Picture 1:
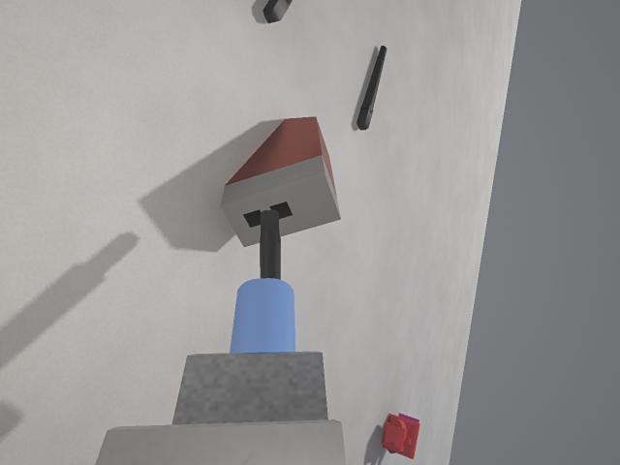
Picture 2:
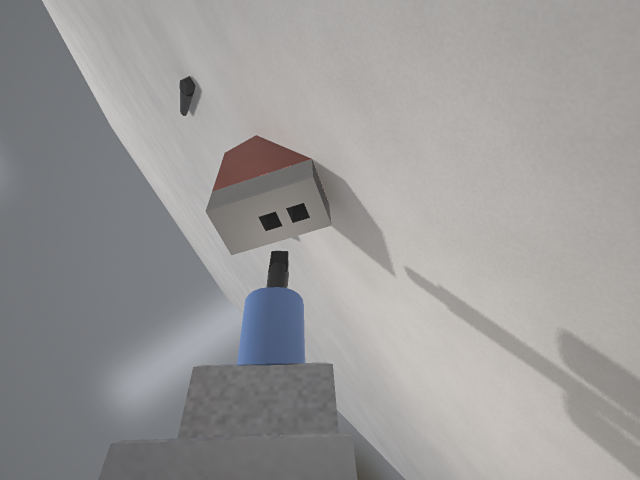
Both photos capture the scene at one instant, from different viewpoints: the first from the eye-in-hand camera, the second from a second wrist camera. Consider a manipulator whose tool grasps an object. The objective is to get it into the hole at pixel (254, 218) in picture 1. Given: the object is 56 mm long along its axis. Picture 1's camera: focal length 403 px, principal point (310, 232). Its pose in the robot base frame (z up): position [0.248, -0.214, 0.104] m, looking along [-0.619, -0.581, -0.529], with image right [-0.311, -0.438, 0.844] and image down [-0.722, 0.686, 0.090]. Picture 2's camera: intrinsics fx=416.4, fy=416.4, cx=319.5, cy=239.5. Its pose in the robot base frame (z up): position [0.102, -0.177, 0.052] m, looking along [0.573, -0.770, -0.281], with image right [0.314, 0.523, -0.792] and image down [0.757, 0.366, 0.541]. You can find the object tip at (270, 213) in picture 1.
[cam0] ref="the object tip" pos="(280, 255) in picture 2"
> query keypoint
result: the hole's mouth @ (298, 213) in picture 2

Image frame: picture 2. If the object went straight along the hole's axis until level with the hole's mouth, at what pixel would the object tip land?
(281, 236)
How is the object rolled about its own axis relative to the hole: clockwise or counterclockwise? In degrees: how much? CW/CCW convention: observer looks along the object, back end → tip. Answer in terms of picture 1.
Clockwise, 20°
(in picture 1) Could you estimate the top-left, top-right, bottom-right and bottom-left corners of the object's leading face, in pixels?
(264, 210), (275, 209), (275, 217), (264, 217)
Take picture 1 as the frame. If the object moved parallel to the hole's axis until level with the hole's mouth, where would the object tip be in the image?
(270, 195)
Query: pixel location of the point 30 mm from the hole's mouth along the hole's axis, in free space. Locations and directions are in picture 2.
(298, 273)
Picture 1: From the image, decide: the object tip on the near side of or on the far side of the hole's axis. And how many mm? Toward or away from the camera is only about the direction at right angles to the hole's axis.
Near side, 10 mm
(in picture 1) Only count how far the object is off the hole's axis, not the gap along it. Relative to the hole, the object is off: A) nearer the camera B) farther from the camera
A
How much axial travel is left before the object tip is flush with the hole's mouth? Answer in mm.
10 mm
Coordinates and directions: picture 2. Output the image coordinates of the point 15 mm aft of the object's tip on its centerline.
(277, 281)
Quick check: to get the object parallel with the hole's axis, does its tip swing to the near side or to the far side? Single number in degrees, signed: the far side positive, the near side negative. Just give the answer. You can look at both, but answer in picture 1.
7
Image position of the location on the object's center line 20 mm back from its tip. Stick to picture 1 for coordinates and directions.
(270, 264)
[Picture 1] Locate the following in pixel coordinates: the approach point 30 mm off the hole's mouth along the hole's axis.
(249, 282)
